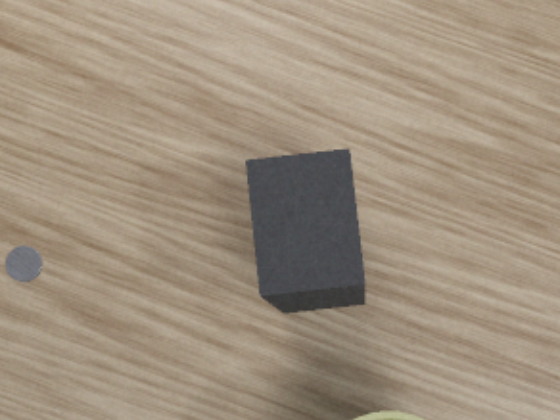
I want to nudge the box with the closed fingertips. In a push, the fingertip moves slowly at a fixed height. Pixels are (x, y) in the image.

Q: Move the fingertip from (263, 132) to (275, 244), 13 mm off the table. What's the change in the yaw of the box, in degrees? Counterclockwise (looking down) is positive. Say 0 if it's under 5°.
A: 25

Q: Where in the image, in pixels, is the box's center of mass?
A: (312, 241)

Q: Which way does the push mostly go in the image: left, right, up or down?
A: down
